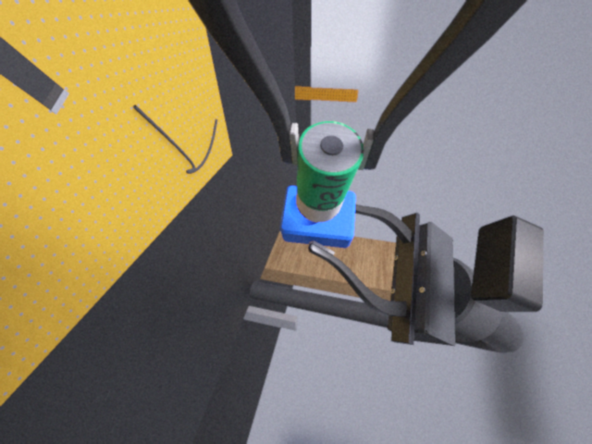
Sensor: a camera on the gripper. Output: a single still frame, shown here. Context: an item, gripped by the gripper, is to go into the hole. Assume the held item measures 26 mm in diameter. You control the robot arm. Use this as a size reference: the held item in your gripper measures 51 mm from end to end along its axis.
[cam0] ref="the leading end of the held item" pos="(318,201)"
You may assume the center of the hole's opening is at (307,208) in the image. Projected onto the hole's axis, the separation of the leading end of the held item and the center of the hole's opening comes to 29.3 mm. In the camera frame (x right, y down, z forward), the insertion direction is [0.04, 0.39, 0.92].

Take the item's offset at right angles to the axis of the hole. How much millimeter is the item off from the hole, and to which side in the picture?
7 mm to the right
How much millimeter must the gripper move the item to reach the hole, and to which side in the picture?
7 mm to the left
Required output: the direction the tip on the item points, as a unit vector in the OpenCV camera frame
[-0.04, 0.36, 0.93]
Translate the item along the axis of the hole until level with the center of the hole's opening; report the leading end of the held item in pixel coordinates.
(317,221)
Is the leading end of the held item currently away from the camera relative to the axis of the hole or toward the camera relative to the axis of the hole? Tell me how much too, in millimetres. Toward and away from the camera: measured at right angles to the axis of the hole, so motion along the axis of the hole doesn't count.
Toward, 10 mm
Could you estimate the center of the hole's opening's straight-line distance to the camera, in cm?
17.9 cm
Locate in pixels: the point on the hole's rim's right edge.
(326,208)
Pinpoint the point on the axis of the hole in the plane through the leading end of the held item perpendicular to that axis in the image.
(306,186)
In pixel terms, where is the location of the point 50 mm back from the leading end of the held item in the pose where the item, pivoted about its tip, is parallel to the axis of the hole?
(321,143)
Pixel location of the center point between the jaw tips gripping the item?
(328,163)
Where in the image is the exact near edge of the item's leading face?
(318,222)
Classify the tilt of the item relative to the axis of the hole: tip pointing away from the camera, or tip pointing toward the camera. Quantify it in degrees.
Away, 1.7°
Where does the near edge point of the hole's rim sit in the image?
(306,225)
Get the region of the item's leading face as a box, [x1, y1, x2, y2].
[295, 181, 340, 222]
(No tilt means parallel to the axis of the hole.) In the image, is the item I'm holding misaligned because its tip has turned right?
No
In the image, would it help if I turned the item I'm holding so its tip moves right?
Yes
